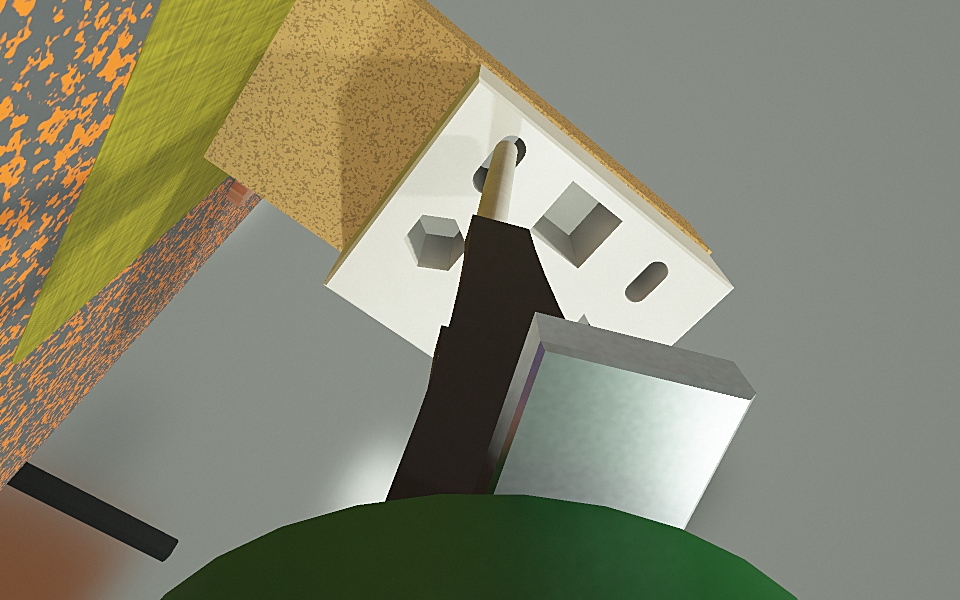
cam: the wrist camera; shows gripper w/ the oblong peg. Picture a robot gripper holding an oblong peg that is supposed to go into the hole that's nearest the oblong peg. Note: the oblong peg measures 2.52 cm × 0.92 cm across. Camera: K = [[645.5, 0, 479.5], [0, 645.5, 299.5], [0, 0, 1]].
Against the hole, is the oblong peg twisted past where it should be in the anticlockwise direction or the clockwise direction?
anticlockwise
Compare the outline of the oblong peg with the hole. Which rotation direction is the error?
Counterclockwise
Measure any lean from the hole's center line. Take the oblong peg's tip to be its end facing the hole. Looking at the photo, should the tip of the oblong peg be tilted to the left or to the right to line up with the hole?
To the left.
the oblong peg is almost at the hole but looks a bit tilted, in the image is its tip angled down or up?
its tip is angled up.
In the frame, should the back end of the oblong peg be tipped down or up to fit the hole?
up
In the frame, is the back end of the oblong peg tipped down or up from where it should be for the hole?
down
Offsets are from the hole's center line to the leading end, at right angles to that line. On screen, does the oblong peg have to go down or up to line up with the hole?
Up
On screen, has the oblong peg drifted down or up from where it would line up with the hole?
Down
